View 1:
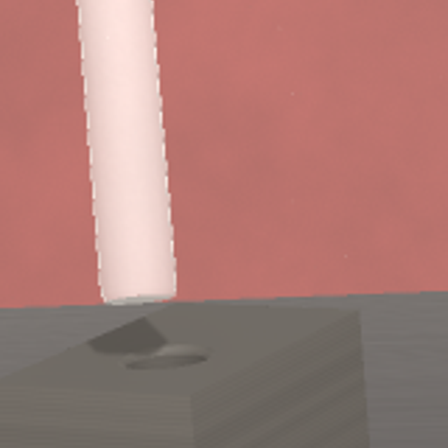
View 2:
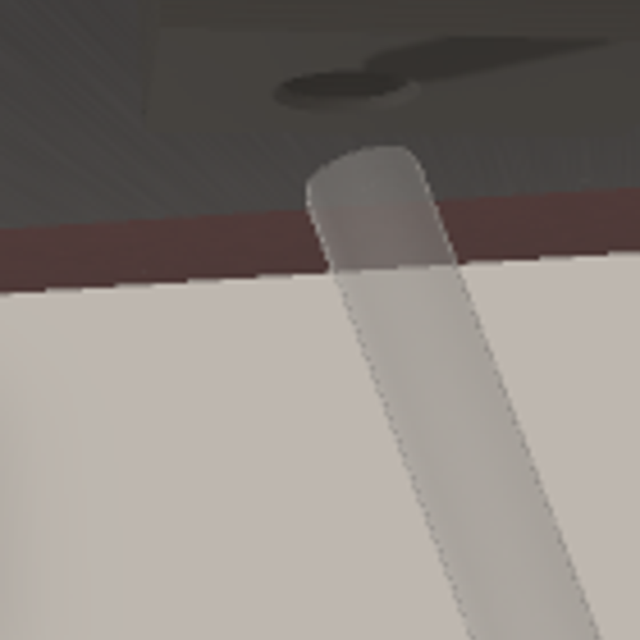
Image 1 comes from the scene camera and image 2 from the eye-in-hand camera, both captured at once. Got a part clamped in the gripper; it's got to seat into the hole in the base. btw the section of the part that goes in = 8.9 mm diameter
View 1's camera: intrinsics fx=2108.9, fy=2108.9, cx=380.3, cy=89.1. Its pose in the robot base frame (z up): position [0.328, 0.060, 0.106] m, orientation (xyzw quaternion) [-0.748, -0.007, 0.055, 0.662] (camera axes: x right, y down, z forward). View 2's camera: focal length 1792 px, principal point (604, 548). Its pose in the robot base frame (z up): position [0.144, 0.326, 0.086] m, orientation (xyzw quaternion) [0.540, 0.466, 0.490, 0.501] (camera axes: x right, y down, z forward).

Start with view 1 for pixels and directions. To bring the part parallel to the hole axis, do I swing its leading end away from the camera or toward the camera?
Away
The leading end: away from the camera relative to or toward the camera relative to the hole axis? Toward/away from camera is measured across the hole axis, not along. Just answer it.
Away
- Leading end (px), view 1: (139, 299)
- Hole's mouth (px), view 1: (166, 357)
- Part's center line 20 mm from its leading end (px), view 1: (125, 132)
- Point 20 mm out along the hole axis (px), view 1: (151, 188)
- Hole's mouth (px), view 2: (346, 92)
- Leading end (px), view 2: (358, 171)
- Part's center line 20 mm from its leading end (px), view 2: (451, 417)
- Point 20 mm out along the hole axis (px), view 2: (362, 353)
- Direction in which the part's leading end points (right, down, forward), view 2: [-0.36, -0.93, 0.10]
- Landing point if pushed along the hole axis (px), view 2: (353, 81)
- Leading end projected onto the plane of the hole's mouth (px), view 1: (144, 355)
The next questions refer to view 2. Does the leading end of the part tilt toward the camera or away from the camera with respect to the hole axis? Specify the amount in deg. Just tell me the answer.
7 degrees away
